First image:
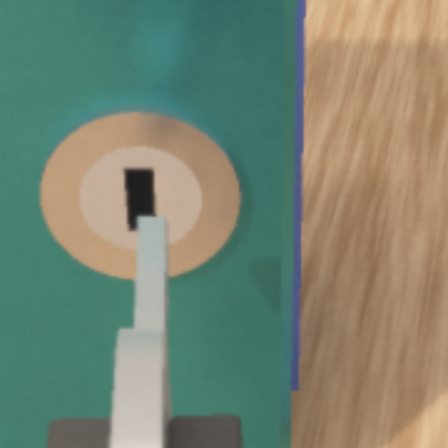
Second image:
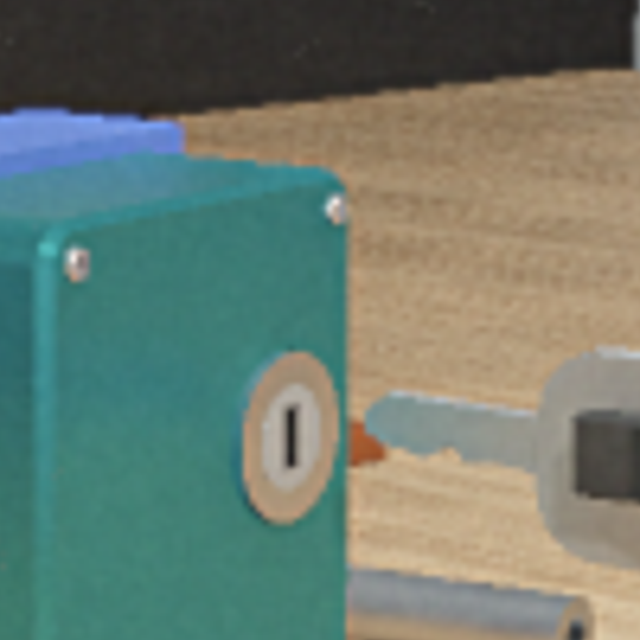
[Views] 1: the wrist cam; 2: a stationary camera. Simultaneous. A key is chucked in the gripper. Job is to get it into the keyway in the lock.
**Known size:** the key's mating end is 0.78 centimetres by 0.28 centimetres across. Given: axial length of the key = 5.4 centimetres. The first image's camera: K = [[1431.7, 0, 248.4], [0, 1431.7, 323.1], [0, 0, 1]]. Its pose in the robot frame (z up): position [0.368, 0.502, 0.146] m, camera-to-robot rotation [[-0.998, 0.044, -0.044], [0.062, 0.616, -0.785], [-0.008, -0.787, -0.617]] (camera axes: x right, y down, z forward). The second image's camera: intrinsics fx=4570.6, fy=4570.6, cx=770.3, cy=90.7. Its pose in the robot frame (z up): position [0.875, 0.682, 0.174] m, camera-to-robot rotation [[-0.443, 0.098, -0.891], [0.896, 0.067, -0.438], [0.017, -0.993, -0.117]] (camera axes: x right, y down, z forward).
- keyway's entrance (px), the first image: [140, 199]
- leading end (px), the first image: [154, 229]
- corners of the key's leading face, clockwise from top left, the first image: [140, 221], [167, 220], [168, 238], [142, 239]
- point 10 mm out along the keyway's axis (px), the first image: [137, 250]
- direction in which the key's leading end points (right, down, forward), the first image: [-0.03, -0.64, 0.76]
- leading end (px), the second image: [369, 418]
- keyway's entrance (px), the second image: [291, 437]
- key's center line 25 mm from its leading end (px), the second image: [534, 444]
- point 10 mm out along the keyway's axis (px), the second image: [354, 445]
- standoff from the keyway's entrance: 11.0 mm
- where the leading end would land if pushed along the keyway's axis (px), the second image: [300, 409]
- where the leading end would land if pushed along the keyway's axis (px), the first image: [157, 174]
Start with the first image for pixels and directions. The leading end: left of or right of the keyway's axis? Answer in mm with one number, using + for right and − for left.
1.7
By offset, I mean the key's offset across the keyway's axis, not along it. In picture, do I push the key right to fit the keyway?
No
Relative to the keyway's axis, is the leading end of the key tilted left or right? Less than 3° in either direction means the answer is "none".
none
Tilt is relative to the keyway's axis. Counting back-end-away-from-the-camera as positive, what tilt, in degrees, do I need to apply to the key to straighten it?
-1.9 degrees
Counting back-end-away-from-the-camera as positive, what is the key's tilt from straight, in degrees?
1.9 degrees
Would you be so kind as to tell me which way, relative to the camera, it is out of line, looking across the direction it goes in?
Toward the camera
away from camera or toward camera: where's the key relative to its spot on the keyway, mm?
toward camera, 3.5 mm
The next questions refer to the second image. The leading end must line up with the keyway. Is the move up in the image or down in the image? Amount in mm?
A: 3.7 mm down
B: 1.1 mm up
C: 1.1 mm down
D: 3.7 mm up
A
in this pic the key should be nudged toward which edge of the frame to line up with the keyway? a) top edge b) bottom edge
b
